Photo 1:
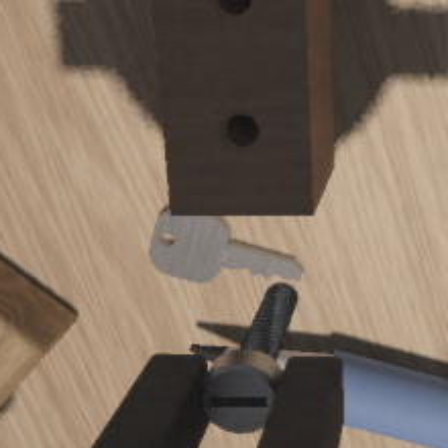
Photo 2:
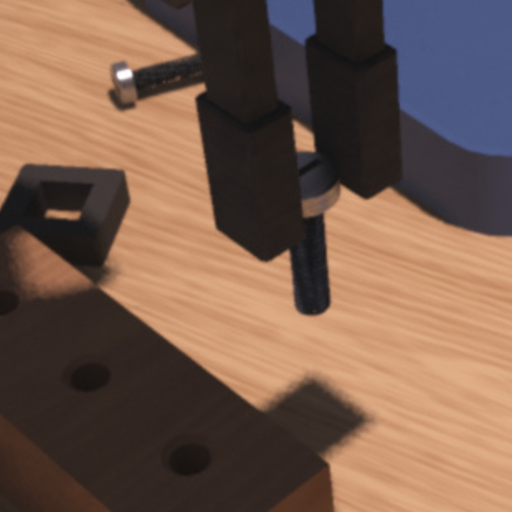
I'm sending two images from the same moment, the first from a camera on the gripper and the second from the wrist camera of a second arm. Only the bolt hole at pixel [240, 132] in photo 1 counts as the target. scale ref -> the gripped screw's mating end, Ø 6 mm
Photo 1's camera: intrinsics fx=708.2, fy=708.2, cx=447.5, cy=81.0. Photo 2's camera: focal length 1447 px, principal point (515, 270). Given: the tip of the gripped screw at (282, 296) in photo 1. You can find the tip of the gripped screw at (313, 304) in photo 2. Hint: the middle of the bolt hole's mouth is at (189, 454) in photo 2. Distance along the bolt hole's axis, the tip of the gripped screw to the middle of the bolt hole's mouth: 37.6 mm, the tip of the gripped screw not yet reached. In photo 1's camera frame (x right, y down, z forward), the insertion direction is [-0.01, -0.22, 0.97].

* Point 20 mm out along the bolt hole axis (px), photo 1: (212, 162)
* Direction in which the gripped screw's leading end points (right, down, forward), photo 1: [-0.01, -0.24, 0.97]
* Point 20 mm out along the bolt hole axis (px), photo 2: (173, 377)
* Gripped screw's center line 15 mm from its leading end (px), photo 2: (306, 234)
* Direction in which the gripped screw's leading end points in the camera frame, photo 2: [-0.03, 0.73, 0.68]
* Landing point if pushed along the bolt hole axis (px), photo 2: (329, 456)
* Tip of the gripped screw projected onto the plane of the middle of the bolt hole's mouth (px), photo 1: (318, 210)
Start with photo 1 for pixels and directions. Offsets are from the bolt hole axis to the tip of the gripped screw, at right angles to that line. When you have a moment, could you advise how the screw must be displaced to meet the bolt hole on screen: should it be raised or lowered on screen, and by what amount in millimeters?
Raised, 18.7 mm
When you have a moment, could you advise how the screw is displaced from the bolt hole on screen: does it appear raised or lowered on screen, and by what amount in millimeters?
Lowered, 18.7 mm
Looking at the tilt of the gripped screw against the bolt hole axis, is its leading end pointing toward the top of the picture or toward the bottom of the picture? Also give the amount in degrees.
Up, 1 degree
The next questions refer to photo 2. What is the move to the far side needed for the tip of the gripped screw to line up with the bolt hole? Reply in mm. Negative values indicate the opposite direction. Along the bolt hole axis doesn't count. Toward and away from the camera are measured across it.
6.1
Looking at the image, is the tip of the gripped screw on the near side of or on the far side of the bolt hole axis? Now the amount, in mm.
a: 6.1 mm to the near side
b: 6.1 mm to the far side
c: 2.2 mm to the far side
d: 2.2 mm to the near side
a
